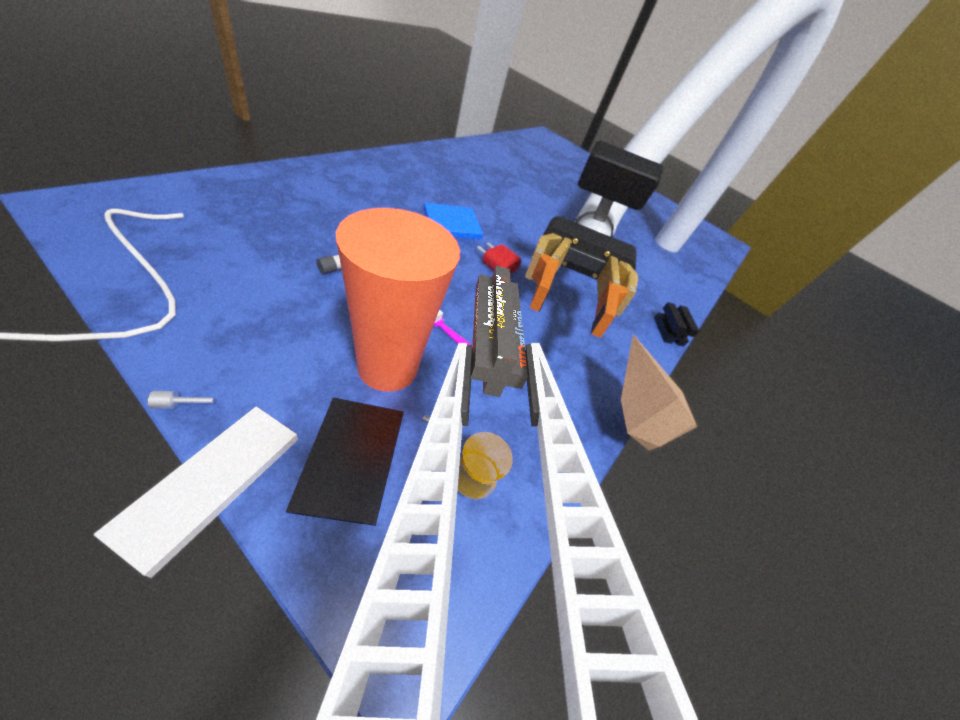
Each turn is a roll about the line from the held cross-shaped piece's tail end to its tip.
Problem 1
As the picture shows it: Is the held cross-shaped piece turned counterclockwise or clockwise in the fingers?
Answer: clockwise
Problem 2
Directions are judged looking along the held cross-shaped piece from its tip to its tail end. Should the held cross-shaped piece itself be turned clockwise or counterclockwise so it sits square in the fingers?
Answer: clockwise
